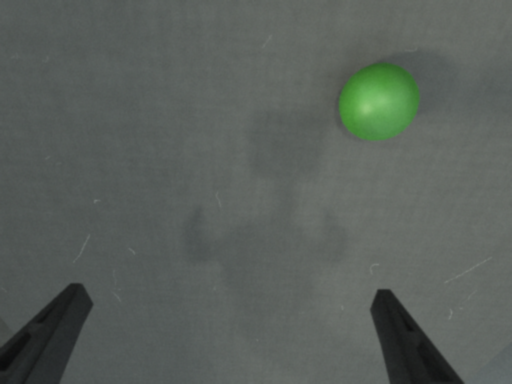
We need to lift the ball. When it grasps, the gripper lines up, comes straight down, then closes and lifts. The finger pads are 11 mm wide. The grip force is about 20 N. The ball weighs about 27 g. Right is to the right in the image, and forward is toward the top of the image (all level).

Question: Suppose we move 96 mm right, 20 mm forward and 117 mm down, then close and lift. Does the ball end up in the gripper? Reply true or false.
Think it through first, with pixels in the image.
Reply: Open fingertips: [330, 104] and [489, 105]
Their height above the table: 26 mm
Way in: clear.
The fingers overlap it by 18 mm from their tips.
Width at the pads: 42 mm
Once gripped, the pads press on it about 10° from head-on.
Weight: about 27 g
Center of mass: [377, 103], 0 mm horizontally from the middle of where it's gripped
The pads can hold that.
Answer: true

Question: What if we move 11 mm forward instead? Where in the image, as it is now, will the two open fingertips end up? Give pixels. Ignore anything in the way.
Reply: [76, 272] and [381, 277]

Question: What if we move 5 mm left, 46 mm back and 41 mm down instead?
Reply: [144, 278] and [320, 281]

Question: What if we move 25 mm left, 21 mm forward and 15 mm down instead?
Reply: [13, 214] and [297, 218]

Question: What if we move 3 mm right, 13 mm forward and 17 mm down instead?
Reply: [106, 227] and [376, 231]

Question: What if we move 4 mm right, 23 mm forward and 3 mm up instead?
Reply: [71, 254] and [412, 259]

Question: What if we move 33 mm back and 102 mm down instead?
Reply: [177, 190] and [316, 192]

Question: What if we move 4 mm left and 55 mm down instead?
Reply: [134, 192] and [330, 194]
